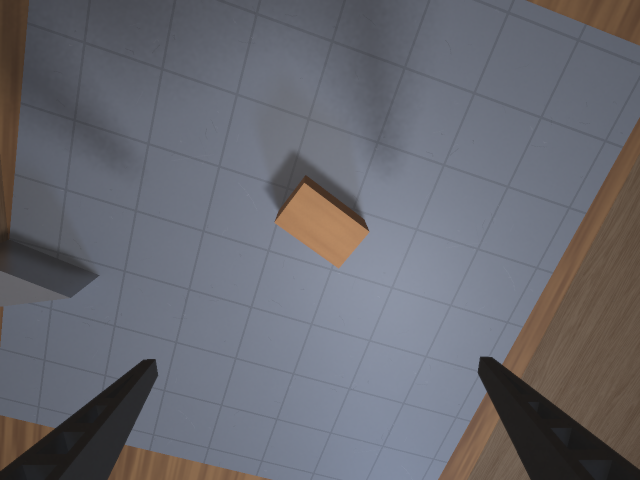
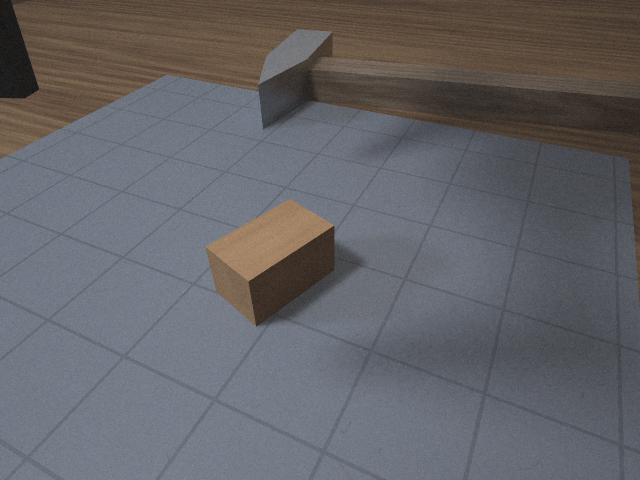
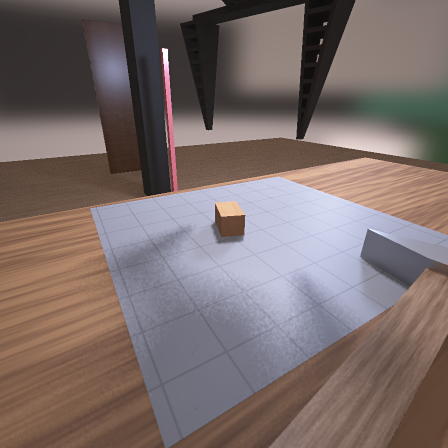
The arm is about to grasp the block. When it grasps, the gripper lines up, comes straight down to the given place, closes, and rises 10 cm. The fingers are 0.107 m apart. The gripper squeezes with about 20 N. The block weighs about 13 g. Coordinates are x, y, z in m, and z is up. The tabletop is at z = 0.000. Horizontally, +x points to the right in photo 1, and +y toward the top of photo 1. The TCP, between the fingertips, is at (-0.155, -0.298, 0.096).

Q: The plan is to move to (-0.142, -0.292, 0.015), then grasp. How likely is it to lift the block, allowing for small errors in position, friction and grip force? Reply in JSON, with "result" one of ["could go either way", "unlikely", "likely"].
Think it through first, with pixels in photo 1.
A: Open fingertips: (240, 259) and (444, 258)
Their height above the table: 0.015 m
Way in: clear.
The fingers overlap it by 0.008 m from their tips.
They only catch its edge, so the first finger pushes it aside.
Answer: {"result": "unlikely"}

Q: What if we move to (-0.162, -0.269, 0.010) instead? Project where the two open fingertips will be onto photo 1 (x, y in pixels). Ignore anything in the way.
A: (199, 214) and (407, 213)

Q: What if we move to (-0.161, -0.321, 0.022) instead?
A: (204, 314) and (406, 313)
